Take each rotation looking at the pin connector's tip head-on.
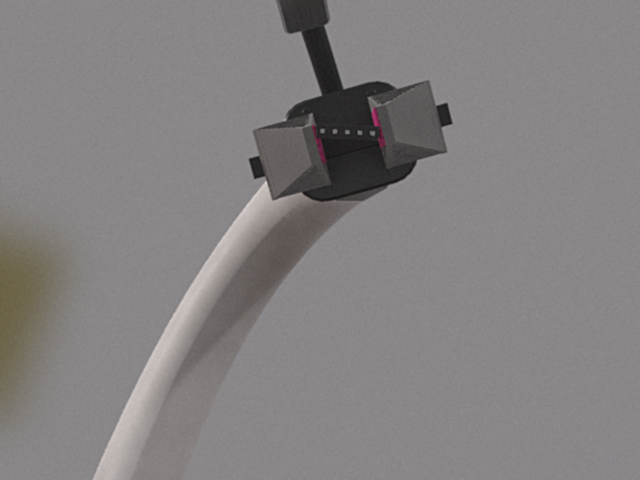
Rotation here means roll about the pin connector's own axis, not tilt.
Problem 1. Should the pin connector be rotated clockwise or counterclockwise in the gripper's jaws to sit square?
Counterclockwise
